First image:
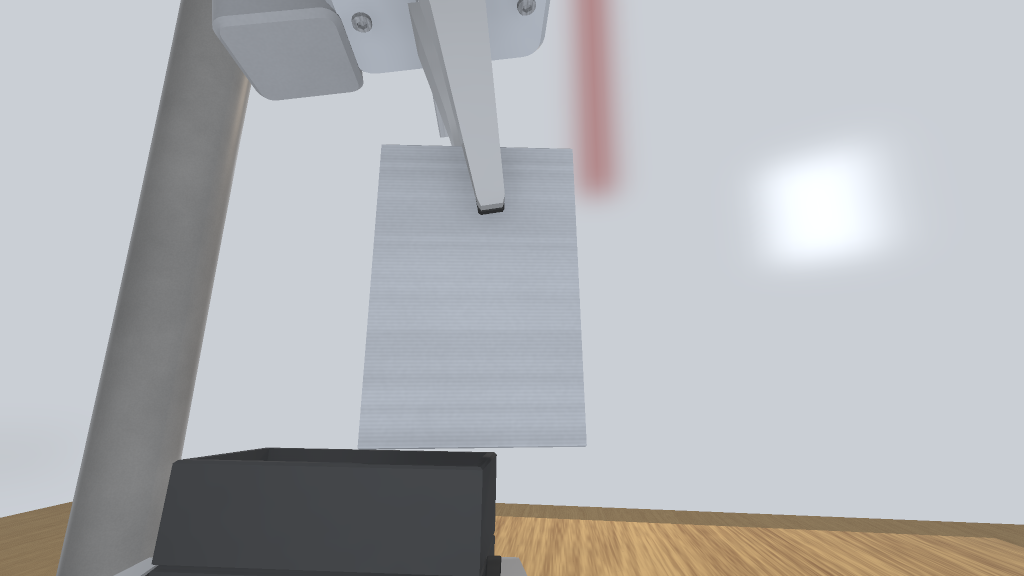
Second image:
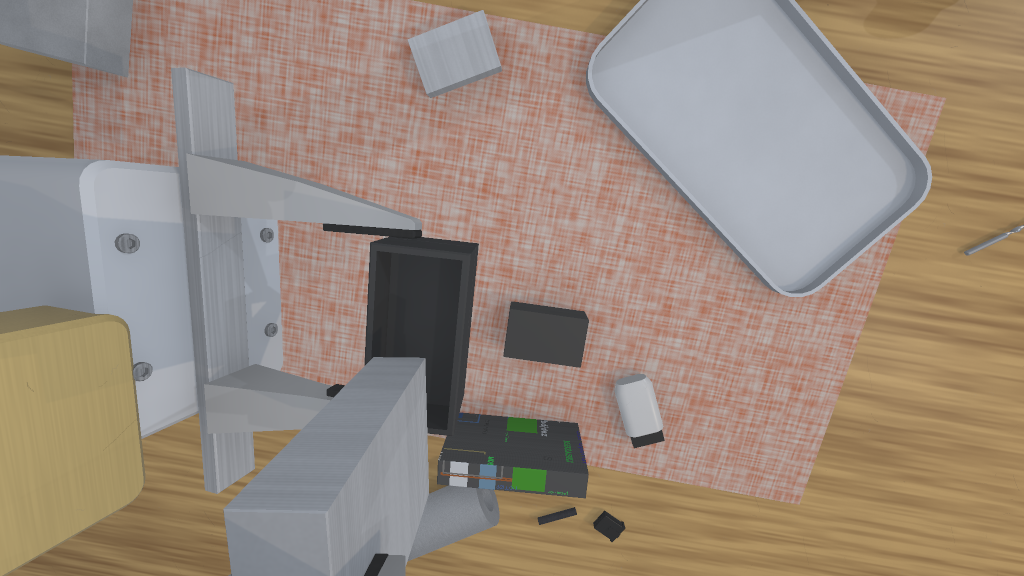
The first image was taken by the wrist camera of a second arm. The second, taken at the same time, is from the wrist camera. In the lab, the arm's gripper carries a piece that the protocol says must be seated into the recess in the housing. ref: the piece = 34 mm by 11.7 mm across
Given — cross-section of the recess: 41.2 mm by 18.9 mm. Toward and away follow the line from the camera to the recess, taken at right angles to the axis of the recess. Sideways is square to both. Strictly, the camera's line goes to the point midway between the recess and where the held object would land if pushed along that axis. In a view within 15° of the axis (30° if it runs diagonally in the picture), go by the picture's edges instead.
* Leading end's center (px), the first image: (474, 444)
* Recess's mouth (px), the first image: (356, 455)
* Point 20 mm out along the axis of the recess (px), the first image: (369, 335)
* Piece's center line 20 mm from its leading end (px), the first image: (476, 322)
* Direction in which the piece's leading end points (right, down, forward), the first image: [0.01, 0.97, -0.25]
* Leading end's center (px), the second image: (402, 426)
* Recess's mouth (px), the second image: (413, 344)
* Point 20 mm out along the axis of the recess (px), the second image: (388, 380)
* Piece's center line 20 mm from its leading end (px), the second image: (374, 479)
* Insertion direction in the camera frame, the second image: [0.00, -0.20, 0.98]
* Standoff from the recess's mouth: 2.1 mm
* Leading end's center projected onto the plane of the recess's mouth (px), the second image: (404, 422)
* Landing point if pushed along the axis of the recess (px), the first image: (474, 458)
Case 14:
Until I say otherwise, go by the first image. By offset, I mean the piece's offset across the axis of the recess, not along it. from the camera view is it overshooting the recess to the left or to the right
to the right
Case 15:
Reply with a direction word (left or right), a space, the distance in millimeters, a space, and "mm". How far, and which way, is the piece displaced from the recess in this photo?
right 18.8 mm
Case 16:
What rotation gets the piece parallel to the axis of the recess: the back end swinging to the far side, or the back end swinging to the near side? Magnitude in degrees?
1° to the far side
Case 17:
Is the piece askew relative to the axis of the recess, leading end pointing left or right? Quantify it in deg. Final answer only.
1° right
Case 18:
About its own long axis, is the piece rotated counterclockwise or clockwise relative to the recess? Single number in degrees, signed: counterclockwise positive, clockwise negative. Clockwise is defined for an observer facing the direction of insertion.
6
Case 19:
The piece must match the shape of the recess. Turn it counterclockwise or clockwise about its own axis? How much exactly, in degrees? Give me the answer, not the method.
6° clockwise
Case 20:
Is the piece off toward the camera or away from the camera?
toward the camera
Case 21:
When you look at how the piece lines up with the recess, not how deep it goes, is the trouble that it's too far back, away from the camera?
No
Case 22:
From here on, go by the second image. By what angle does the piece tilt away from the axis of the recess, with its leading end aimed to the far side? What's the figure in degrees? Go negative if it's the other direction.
1
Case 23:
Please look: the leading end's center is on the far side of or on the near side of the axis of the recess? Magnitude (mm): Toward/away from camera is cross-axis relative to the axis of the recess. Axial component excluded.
18.4 mm to the far side
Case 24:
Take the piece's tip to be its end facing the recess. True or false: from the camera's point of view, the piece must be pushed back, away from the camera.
False
